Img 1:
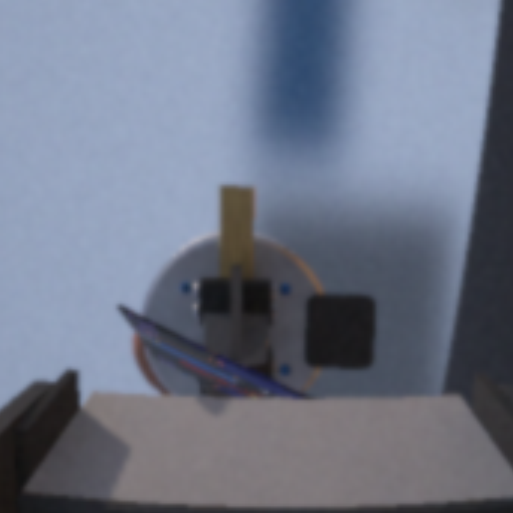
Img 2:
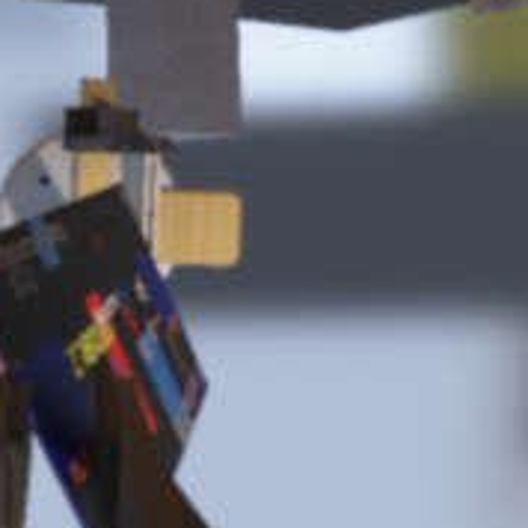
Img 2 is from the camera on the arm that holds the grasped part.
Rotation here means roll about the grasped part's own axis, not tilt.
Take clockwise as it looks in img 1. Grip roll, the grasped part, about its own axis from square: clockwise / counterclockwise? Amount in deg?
clockwise, 26°
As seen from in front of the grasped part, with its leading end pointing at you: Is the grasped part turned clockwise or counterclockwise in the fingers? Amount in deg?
clockwise, 26°
